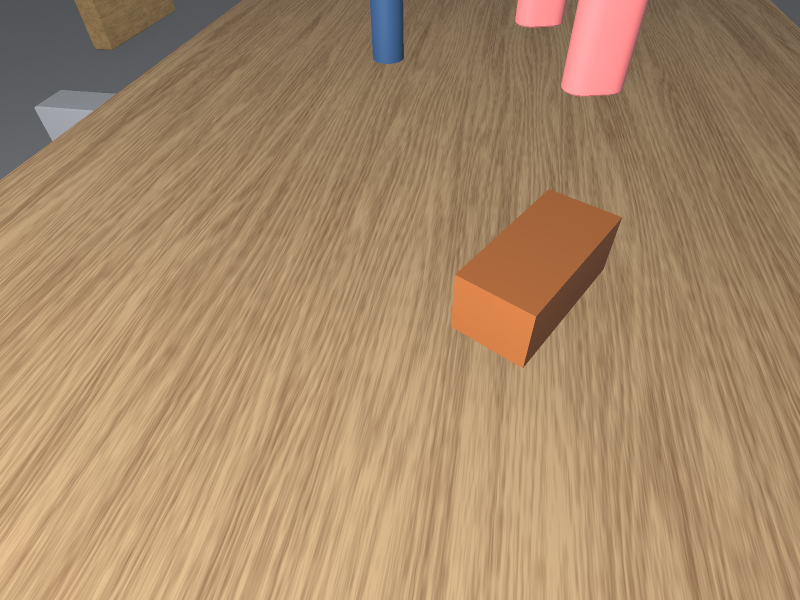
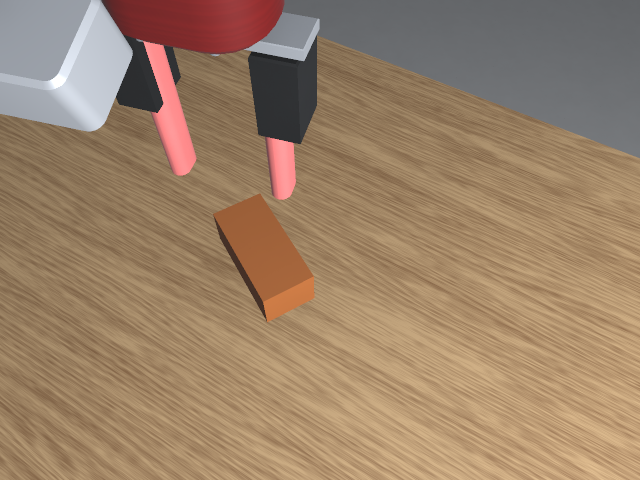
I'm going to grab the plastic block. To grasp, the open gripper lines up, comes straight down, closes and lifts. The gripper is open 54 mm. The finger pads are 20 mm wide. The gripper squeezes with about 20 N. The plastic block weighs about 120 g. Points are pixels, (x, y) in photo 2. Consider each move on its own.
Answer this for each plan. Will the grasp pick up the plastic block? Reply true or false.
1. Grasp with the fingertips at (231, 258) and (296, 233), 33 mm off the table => true
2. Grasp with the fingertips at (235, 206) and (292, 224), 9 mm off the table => false
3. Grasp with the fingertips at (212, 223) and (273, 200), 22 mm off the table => true
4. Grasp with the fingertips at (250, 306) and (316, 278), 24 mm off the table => true
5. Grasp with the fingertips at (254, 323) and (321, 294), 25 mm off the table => false
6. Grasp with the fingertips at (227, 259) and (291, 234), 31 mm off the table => true
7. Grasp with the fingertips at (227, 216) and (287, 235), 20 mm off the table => false
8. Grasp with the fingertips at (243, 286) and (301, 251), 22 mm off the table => true
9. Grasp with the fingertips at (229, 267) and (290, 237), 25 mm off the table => true
